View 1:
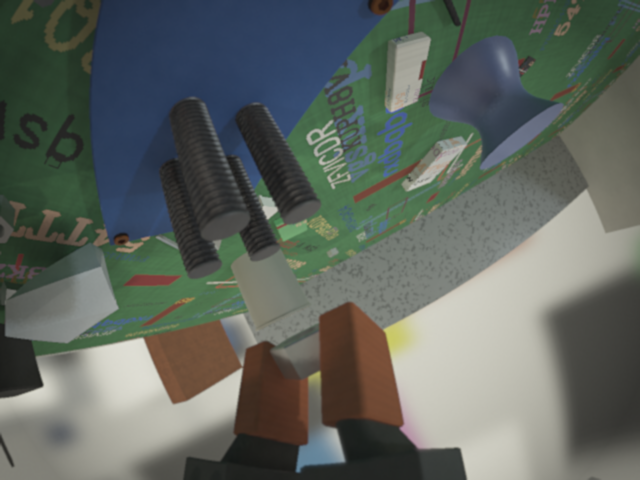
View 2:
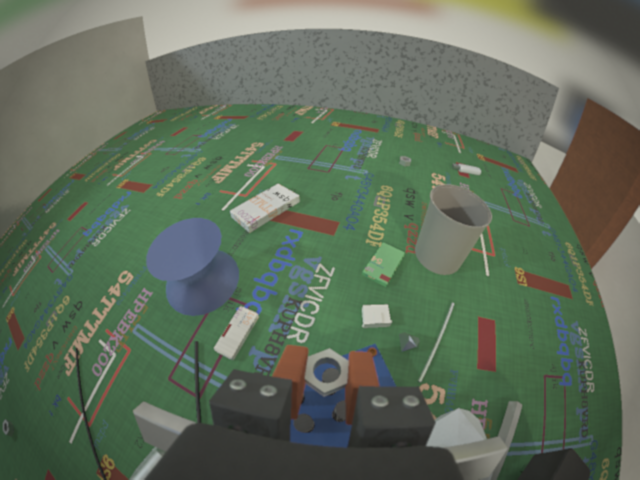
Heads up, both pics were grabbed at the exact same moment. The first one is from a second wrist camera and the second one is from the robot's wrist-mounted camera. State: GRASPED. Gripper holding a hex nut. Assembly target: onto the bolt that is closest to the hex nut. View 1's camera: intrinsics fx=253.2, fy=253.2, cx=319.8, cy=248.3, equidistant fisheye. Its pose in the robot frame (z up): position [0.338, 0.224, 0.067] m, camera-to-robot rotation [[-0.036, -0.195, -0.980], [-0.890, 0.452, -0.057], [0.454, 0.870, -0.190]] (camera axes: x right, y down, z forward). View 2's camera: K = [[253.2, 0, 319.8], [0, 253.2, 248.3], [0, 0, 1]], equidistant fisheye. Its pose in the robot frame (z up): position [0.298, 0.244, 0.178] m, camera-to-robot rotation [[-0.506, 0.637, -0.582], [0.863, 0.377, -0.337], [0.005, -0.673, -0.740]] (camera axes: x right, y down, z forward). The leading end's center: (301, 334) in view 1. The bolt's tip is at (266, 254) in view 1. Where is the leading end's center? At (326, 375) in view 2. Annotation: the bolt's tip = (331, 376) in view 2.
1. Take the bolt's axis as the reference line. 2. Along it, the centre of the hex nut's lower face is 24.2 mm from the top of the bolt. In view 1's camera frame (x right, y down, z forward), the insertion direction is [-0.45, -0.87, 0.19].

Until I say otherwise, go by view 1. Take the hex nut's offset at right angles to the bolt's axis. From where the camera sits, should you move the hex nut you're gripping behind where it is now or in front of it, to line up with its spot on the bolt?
Behind
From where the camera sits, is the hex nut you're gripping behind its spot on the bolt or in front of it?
In front
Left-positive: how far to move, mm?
-0.8 mm
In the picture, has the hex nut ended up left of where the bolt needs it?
Yes
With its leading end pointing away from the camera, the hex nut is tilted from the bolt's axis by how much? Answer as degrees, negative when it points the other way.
-2
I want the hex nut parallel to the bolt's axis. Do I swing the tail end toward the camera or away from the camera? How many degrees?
Toward, 2 degrees
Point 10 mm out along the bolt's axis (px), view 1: (280, 285)
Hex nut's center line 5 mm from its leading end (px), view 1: (311, 351)
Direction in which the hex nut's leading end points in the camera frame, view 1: [-0.46, -0.87, 0.16]
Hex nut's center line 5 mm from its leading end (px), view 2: (326, 372)
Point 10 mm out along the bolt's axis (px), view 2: (332, 371)
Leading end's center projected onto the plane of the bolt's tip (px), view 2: (325, 386)
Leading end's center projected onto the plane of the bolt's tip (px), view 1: (260, 249)
